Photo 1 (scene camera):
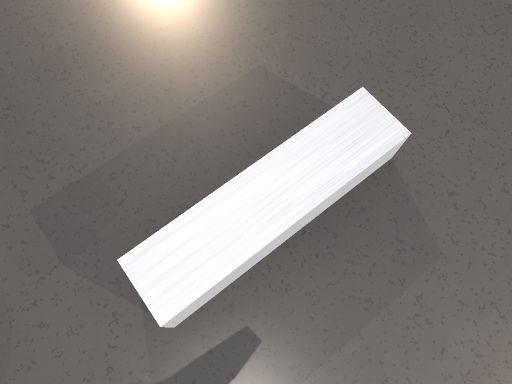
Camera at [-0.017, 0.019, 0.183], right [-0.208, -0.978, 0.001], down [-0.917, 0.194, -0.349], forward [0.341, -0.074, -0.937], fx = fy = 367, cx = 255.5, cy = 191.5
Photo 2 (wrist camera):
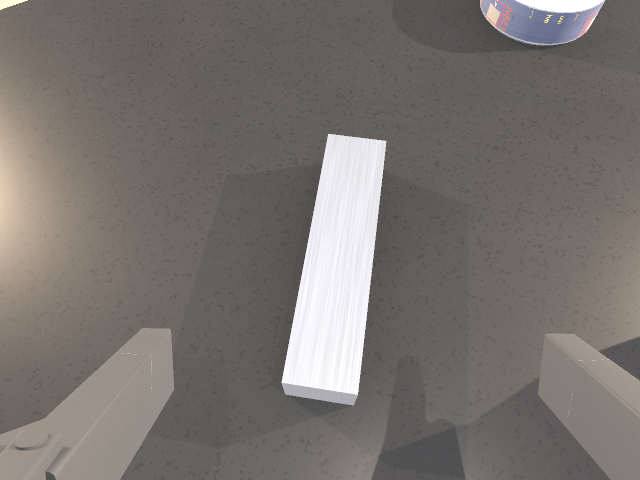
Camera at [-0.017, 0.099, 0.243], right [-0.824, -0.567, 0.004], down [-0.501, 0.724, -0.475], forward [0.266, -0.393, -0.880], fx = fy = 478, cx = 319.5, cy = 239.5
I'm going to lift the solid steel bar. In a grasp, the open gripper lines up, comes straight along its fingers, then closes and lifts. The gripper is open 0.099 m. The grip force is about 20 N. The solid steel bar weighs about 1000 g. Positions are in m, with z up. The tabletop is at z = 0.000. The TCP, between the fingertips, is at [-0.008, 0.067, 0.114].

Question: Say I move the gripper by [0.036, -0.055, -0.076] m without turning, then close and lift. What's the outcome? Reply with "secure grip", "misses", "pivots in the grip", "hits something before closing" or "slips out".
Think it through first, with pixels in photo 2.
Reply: Open fingertips: [239, 263] and [448, 266]
Their height above the table: 0.038 m
Way in: clear.
Between the pads: nothing. They close 0.006 m short of it.
Answer: misses

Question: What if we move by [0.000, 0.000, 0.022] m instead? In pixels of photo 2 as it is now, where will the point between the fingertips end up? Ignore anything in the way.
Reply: [363, 338]

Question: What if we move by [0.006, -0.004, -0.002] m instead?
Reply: [346, 338]
